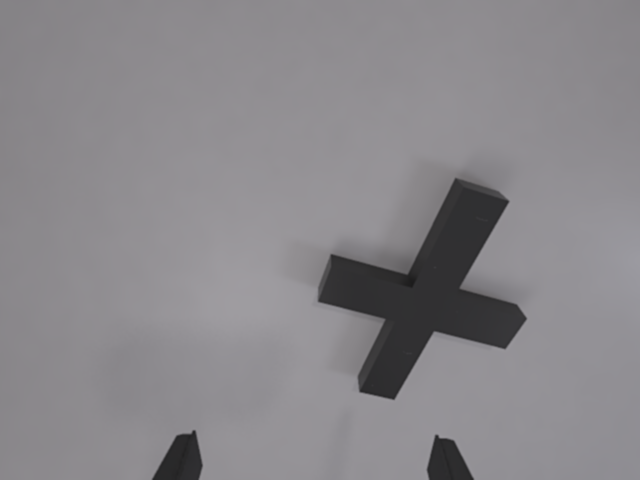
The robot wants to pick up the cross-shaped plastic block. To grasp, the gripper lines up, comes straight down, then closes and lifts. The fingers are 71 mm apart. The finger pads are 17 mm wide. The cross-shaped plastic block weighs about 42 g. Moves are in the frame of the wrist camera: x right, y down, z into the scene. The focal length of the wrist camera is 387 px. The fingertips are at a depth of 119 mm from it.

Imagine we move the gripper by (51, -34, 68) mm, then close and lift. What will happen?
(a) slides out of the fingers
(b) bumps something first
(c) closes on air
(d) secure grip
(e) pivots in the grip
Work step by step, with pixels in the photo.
Open fingertips: (348, 302) and (495, 305)
Their height above the table: 6 mm
Way in: a finger hits the cross-shaped plastic block at (349, 294).
Answer: b
